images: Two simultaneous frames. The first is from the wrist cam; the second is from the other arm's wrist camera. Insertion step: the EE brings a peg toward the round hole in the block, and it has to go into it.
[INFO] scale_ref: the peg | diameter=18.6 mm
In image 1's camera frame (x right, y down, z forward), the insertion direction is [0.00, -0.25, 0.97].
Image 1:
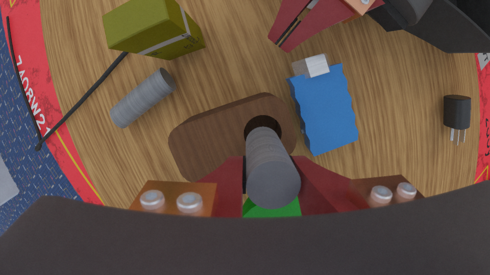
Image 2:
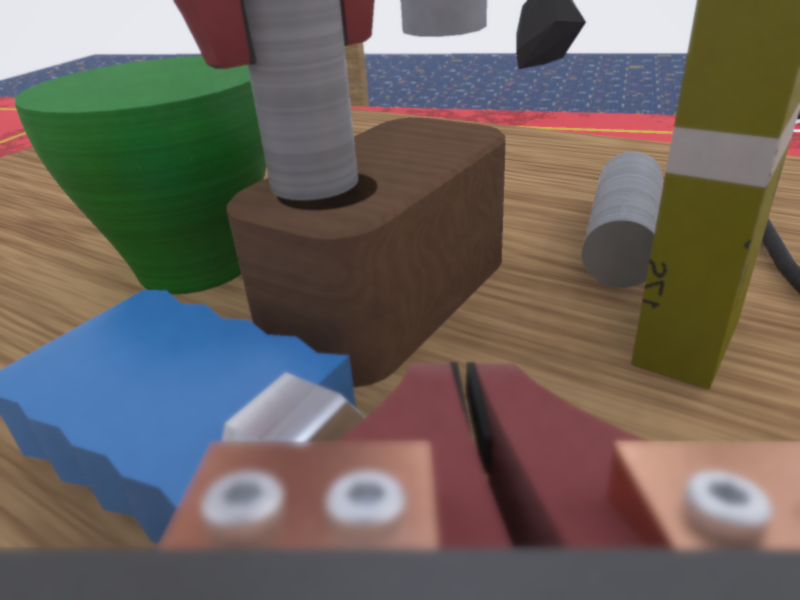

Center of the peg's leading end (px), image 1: (262, 143)
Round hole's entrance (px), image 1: (262, 133)
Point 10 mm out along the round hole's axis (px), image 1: (264, 138)
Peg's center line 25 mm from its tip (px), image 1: (266, 159)
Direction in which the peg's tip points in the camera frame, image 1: [0.00, -0.25, 0.97]
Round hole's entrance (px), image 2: (327, 189)
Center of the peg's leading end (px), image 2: (314, 182)
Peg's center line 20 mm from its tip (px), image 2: (300, 85)
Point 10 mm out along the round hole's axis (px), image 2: (321, 142)
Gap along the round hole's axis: 0 mm
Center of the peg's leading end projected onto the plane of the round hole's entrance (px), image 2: (314, 183)
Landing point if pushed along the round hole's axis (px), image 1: (262, 142)
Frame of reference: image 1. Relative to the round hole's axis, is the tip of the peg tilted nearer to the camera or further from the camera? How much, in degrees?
0°
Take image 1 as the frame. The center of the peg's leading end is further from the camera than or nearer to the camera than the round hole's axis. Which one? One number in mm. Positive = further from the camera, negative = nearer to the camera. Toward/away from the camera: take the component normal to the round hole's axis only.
+5
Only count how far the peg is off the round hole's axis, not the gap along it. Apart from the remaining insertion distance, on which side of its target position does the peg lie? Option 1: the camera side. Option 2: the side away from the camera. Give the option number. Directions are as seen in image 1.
2
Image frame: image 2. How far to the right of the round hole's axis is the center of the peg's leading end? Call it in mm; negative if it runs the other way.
-2
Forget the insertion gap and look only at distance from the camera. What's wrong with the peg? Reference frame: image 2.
Too far from the camera.
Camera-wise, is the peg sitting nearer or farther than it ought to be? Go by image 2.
farther
